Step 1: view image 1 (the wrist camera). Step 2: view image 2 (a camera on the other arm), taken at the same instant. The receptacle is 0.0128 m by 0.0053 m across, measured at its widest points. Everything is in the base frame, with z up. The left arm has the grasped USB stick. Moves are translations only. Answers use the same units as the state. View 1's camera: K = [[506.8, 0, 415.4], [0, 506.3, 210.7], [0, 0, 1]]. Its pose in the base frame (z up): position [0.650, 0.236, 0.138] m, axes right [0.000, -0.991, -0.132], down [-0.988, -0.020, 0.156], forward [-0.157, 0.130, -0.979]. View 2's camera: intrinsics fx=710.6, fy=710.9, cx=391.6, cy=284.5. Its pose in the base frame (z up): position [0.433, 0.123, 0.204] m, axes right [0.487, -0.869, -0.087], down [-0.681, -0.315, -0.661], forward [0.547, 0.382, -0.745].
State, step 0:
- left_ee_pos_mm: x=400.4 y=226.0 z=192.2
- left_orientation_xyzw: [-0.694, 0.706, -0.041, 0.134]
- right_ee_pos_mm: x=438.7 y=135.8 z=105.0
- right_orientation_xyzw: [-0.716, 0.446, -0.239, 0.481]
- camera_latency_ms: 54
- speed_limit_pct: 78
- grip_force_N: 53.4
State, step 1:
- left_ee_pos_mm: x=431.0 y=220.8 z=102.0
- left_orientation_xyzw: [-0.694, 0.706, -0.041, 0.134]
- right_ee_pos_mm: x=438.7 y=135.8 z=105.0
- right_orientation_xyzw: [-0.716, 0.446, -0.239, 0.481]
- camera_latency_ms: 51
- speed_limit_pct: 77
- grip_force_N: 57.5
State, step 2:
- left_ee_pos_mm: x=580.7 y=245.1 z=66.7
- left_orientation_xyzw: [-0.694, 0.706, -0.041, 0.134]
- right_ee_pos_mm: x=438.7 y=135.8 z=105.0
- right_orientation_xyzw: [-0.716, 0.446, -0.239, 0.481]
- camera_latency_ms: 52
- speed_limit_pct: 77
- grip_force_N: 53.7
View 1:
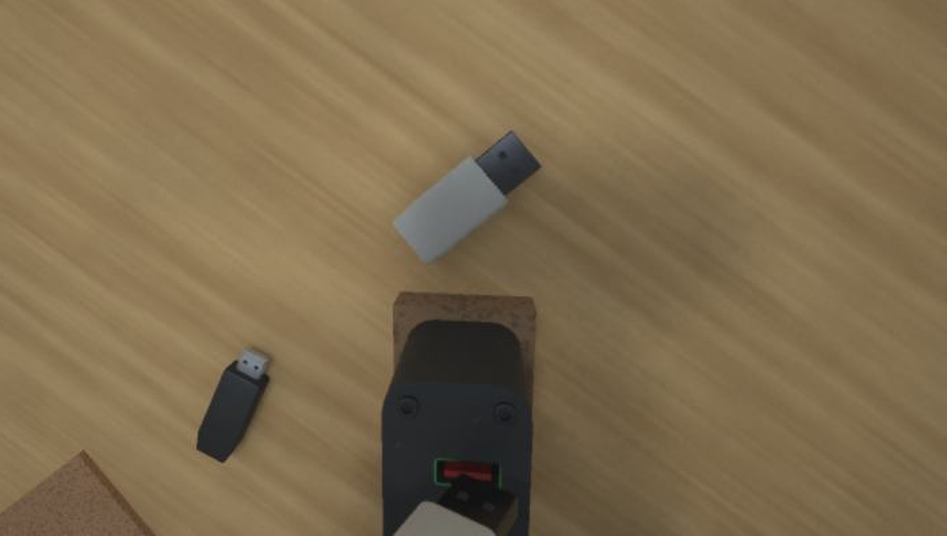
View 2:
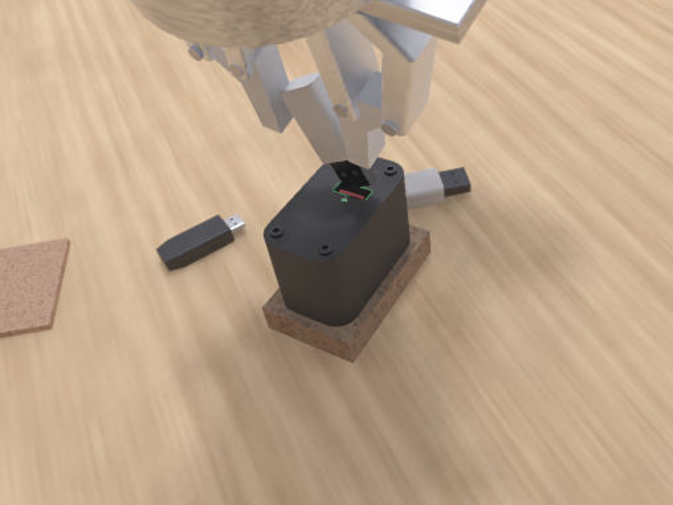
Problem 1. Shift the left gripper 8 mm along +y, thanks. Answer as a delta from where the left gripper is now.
x=0.0 y=8.0 z=0.0
